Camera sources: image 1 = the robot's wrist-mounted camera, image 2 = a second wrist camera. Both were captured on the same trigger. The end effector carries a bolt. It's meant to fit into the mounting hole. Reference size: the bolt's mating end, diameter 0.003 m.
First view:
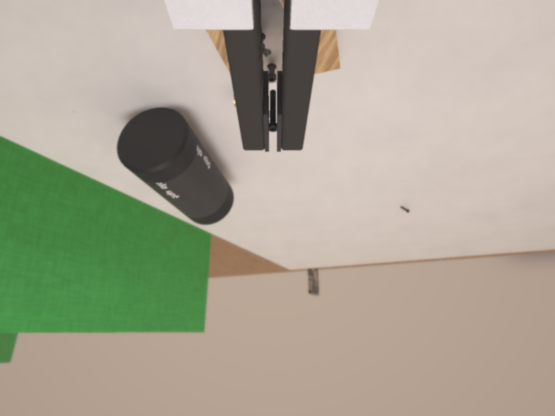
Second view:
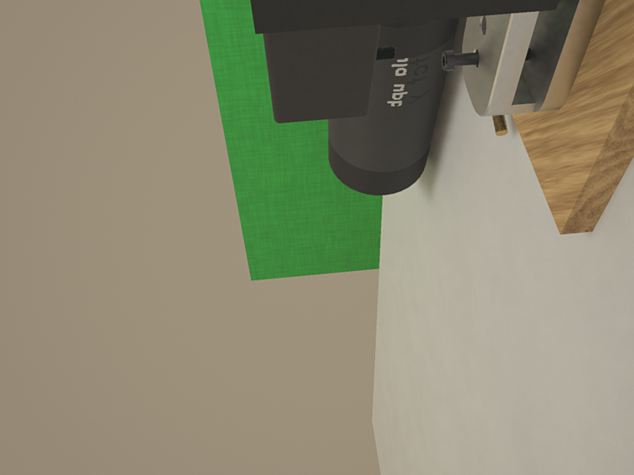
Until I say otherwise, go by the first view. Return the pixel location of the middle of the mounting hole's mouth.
(266, 52)
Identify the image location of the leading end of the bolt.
(272, 91)
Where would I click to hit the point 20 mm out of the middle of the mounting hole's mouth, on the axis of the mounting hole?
(265, 86)
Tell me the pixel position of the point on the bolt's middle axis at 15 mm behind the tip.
(272, 118)
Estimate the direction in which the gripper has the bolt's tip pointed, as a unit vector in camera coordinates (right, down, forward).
[0.00, -0.94, 0.35]
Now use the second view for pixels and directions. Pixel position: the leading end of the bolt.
(394, 52)
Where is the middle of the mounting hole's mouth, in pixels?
(482, 25)
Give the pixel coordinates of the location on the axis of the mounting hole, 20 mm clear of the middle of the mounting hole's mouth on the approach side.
(395, 32)
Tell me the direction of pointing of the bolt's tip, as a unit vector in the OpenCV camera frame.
[1.00, -0.09, 0.03]
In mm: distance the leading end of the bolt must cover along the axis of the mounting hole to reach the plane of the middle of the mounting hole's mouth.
20.4 mm
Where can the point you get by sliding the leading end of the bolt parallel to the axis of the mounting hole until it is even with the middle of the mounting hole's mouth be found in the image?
(482, 45)
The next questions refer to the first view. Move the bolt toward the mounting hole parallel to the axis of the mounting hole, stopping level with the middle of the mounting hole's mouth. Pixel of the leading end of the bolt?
(273, 57)
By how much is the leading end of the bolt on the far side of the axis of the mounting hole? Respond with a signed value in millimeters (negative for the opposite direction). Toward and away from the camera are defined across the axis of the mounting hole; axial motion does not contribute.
2.9
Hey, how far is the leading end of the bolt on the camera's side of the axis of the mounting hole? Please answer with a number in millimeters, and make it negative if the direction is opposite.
-2.9
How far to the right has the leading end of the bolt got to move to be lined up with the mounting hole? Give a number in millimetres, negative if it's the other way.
-3.2
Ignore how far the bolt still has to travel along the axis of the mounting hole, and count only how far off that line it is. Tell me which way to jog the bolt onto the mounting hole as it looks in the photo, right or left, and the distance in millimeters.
Left, 3.2 millimeters
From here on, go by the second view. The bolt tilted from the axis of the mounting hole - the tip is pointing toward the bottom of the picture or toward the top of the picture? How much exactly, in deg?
0 degrees
